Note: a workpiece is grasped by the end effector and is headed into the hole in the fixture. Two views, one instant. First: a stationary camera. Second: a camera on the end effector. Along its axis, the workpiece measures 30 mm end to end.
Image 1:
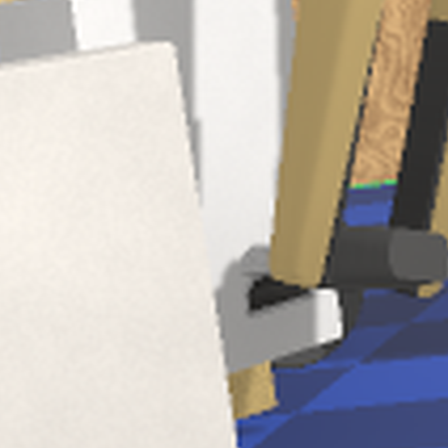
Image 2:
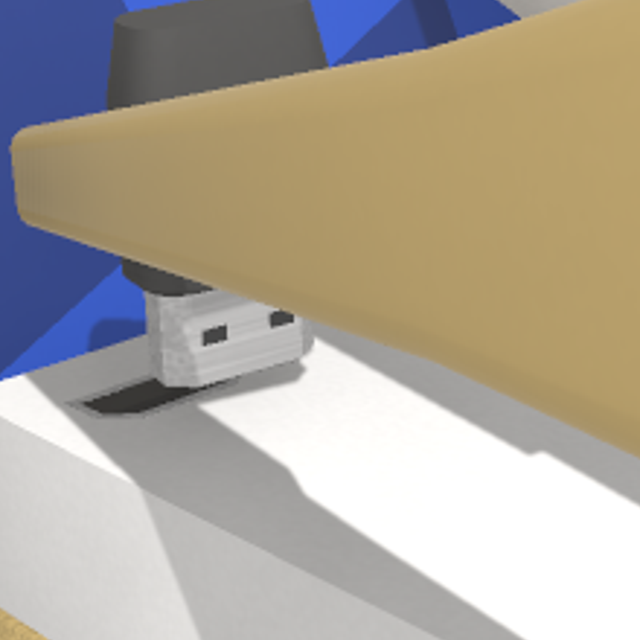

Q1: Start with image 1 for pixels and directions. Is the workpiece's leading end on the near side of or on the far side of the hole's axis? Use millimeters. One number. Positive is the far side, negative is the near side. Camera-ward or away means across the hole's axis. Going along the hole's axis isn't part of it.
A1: -4.6
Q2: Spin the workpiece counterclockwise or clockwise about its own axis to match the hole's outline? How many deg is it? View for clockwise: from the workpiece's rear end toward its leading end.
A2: 15° counterclockwise
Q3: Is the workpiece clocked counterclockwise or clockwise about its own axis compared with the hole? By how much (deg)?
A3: 15° clockwise
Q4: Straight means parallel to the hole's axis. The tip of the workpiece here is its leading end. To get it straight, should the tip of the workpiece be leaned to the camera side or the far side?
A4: Lean it 4° to the far side.
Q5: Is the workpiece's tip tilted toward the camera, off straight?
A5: Yes.
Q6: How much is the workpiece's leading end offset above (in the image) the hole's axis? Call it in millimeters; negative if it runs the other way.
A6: 4.2
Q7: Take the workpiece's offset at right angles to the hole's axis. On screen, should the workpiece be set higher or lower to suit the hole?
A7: lower
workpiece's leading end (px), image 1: (269, 262)
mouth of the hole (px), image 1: (278, 288)
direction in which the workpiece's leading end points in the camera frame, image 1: [-0.79, 0.07, 0.61]
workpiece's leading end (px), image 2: (238, 365)
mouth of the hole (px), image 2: (164, 389)
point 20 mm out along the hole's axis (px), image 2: (159, 158)
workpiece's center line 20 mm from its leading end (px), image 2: (223, 132)
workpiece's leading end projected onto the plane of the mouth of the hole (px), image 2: (238, 393)
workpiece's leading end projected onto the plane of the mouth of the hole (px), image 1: (257, 262)
